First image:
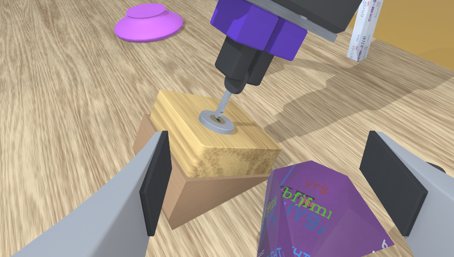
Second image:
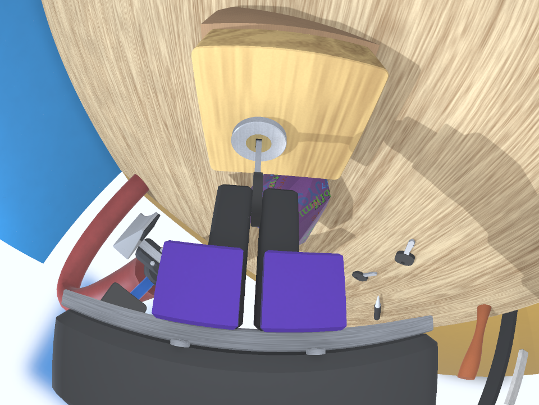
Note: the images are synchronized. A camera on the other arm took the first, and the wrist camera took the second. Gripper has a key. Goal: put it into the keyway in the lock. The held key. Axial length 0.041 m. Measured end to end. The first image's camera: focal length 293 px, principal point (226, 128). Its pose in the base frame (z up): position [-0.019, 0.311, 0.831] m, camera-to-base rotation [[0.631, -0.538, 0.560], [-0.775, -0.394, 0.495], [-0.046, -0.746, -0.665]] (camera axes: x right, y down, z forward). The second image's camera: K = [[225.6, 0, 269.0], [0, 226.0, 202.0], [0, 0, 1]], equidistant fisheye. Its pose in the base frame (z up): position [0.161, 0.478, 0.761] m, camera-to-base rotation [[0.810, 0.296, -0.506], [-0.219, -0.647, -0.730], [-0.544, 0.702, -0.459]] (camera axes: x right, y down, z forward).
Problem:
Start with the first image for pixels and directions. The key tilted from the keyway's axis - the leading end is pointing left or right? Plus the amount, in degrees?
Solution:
Left, 1 deg

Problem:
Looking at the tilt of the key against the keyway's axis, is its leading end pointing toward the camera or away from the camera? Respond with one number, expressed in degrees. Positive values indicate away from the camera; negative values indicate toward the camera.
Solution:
-2

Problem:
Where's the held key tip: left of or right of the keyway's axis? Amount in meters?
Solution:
Left, 0.0010 m

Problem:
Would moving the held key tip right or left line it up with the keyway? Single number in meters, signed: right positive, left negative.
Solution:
0.0010
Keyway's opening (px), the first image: (217, 119)
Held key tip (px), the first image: (216, 118)
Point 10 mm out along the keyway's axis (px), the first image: (223, 107)
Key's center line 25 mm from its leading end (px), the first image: (231, 87)
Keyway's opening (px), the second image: (258, 143)
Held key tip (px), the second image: (258, 141)
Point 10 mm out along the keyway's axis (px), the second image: (257, 159)
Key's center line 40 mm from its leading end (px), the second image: (255, 219)
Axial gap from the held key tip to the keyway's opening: 0.0002 m
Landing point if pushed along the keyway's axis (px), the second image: (258, 141)
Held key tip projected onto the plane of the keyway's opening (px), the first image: (216, 118)
